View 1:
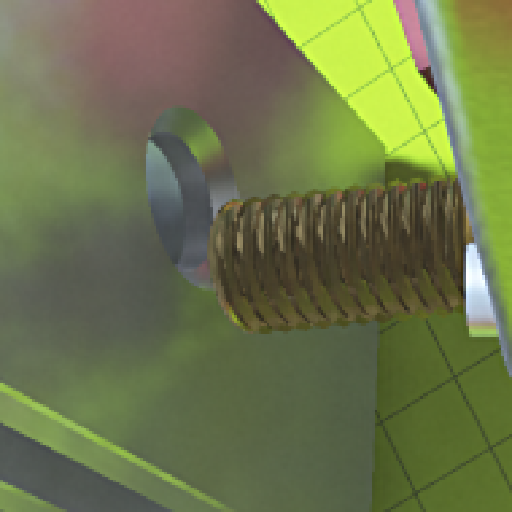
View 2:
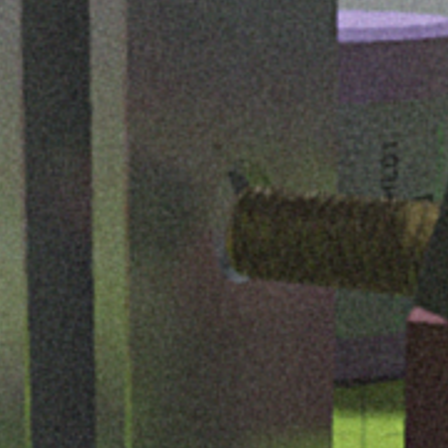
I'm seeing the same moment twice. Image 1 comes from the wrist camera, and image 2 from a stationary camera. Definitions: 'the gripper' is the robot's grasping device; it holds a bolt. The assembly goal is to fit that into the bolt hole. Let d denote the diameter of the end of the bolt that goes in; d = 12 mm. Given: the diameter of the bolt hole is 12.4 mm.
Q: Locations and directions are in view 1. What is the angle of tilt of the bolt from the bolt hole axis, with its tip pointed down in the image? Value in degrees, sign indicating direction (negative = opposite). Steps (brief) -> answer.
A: Tip at [240, 268]
20 mm back along its center line: [448, 245]
If it were straight, that would be at [448, 242]
The difference has a component of 3.1 px down in the image
At about 12.0 px/mm, that's 3.1 / 12.0 = 0.3 mm
Its rear end leans asin(0.3 / 20) = 1° that way, so its tip points up in the image
Final answer: -1
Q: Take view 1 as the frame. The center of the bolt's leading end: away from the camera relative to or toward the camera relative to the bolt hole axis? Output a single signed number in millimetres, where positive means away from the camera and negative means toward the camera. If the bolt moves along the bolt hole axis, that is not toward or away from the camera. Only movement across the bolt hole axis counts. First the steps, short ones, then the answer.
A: View 1: tip at [240, 268], bolt hole at [196, 199]
View 2: tip at [247, 231], bolt hole at [243, 220]
Let g be the gap along the axis, d the offset away from view 1's camera, and s the offset downward in view 1
s ≈ 6.5 mm
In view 1 it looks 2.5 mm out along the axis: 0.87 g + 0.48 d - 0.01 s = 2.5
In view 2 it looks 1.3 mm across the axis (down is positive): 0.77 d + 0.64 s = 1.3
Solving: g = 5.0 mm, d = -3.7 mm
Final answer: -3.7
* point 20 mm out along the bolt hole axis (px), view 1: [399, 171]
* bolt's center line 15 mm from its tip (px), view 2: [353, 242]
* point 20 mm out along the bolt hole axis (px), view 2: [382, 233]
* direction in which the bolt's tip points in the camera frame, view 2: [-0.84, -0.12, 0.54]
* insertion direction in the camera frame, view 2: [-0.84, -0.11, 0.52]
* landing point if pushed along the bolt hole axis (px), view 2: [214, 228]
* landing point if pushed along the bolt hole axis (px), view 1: [190, 274]
